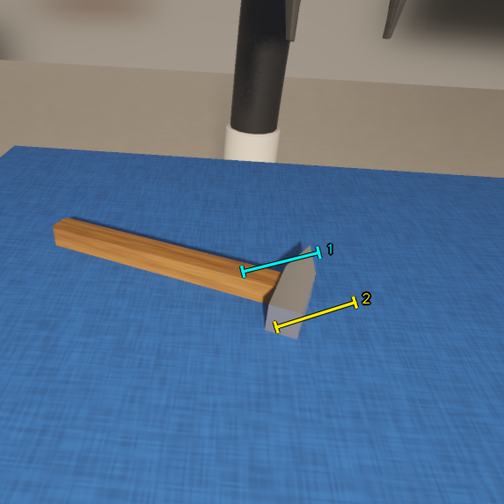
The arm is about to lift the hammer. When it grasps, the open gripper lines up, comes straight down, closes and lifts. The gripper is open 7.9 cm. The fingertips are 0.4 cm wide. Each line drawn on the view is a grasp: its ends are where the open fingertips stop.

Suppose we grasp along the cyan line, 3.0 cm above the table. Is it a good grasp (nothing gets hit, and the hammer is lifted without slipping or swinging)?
No.
